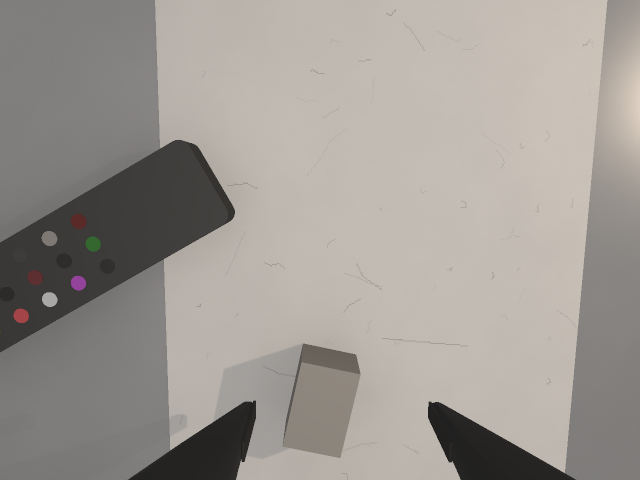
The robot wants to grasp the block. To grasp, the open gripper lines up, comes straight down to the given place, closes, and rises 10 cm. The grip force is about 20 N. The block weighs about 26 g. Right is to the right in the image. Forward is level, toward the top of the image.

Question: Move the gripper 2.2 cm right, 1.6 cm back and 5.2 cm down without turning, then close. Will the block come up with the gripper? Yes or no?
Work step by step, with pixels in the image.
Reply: Open fingertips: (314, 385) and (444, 386)
Their height above the table: 1.3 cm
Way in: a finger hits the block at (314, 389).
Answer: No
